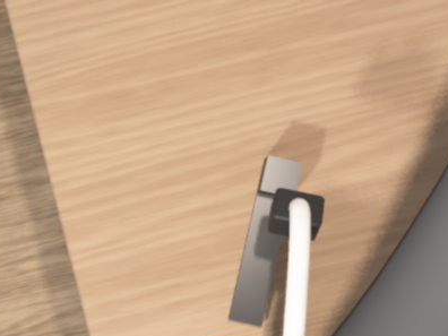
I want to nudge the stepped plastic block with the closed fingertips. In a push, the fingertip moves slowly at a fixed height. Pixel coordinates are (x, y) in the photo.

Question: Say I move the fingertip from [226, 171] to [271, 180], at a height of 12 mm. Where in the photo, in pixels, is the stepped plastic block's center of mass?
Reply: [268, 219]

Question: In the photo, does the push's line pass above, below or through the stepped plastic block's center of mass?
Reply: Above it

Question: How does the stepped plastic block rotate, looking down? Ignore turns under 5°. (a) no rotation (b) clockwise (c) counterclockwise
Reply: b
